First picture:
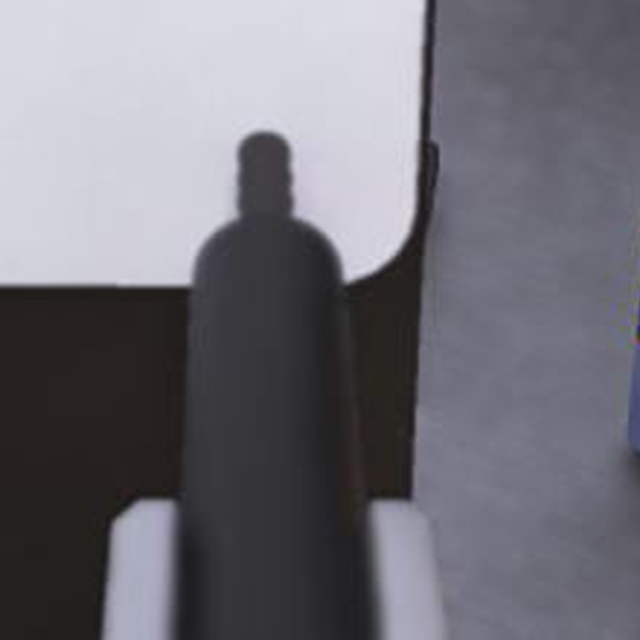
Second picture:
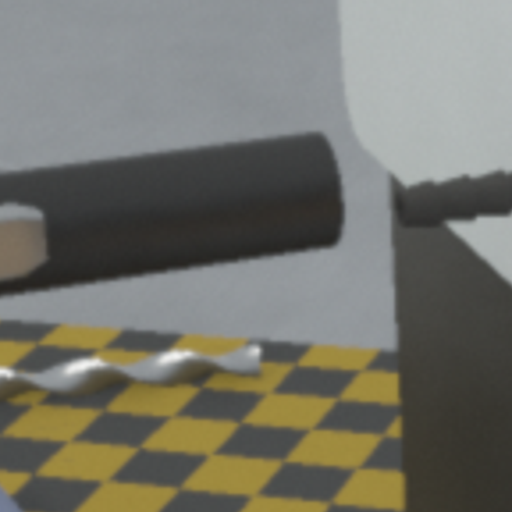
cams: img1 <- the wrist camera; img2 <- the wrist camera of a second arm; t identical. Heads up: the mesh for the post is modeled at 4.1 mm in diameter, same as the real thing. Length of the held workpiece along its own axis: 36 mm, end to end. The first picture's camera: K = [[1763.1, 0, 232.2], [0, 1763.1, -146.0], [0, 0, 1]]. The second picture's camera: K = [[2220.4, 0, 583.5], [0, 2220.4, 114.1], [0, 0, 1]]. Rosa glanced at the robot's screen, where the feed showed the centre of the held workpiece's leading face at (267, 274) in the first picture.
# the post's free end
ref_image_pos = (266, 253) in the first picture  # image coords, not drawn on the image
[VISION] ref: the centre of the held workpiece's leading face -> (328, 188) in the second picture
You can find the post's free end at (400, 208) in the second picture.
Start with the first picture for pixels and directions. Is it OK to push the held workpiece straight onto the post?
Not yet. Move the held workpiece 3 mm further from the camera. Then push it straight on.
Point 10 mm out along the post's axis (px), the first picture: (269, 347)
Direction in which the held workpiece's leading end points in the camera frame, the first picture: [0.01, -0.37, 0.93]
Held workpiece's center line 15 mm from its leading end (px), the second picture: (146, 214)
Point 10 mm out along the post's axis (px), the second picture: (283, 225)
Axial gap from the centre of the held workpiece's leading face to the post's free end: 6 mm
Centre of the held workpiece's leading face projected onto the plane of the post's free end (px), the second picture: (398, 178)
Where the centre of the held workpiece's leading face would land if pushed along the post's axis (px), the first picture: (266, 221)
